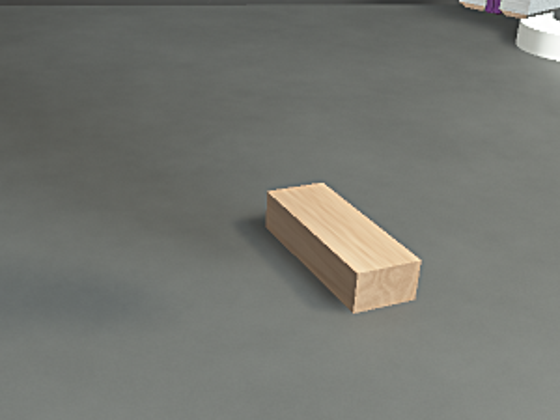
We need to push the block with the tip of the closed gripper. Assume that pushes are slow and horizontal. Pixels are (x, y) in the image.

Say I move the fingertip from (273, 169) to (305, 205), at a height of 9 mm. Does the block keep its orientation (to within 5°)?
Yes.
